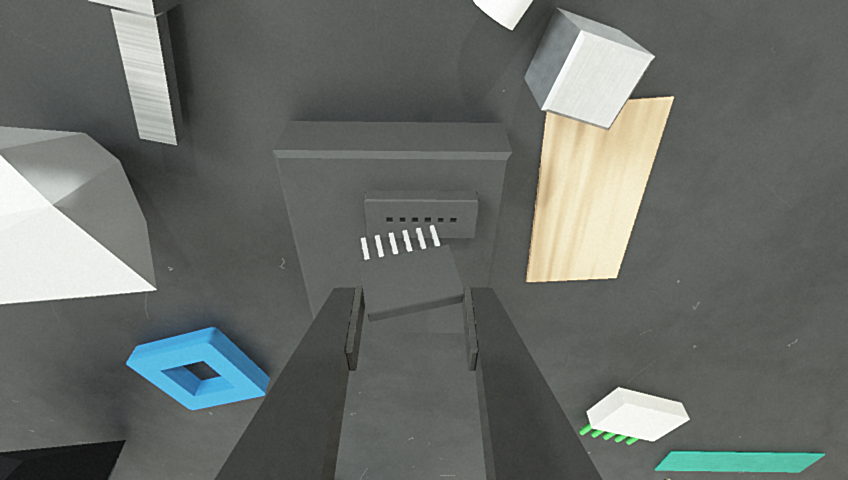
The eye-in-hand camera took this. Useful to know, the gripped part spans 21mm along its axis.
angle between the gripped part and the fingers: 22°
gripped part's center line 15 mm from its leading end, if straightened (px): (394, 275)

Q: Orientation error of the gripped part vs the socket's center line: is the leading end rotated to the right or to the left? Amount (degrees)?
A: left, 14°

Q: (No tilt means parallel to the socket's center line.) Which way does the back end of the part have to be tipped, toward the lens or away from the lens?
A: Toward the lens

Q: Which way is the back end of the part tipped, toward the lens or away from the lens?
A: Away from the lens
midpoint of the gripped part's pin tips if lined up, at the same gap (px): (421, 244)

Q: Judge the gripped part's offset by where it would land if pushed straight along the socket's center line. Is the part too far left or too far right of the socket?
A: left

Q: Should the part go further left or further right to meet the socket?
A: right
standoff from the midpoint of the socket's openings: 10.2 mm
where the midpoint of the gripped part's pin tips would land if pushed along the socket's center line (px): (399, 208)
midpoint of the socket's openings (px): (421, 220)

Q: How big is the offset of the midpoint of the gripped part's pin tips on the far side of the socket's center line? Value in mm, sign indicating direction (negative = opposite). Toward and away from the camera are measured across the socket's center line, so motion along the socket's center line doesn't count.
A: -3.6

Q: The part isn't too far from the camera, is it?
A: No, it isn't.
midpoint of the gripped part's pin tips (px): (397, 232)
